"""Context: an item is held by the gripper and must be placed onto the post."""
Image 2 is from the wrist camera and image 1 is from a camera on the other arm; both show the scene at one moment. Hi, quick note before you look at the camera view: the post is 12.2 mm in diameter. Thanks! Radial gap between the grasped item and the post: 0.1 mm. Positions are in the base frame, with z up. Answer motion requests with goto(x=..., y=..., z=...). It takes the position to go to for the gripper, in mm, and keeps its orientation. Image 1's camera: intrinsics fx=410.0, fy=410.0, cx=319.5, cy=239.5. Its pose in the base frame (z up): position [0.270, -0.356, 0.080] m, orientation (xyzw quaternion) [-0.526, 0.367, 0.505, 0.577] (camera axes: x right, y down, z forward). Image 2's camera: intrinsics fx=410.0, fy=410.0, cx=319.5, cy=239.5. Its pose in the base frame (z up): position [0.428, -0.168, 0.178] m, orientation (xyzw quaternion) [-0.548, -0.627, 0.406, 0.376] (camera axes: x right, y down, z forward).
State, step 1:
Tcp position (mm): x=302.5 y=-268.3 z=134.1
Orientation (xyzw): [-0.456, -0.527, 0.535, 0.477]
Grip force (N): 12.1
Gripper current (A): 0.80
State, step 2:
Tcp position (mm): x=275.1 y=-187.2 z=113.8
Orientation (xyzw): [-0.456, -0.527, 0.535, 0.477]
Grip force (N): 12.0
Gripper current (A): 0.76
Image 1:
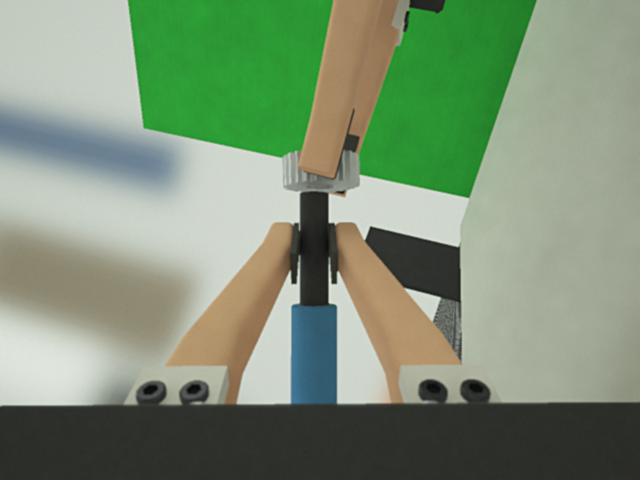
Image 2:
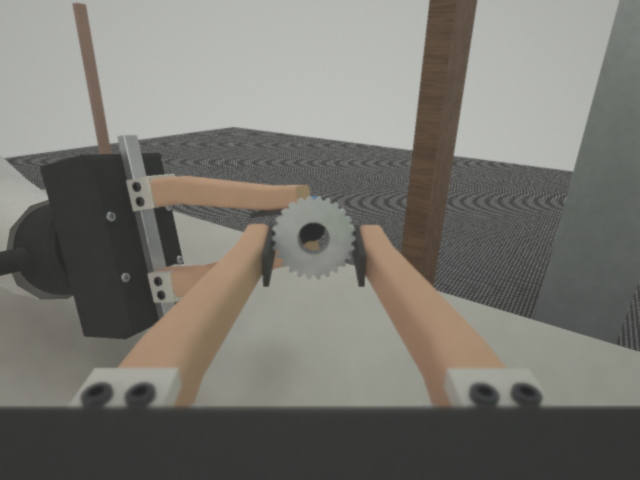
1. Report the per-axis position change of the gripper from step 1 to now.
x=-27.4 y=81.1 z=-20.3
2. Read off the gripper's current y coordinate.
-187.2
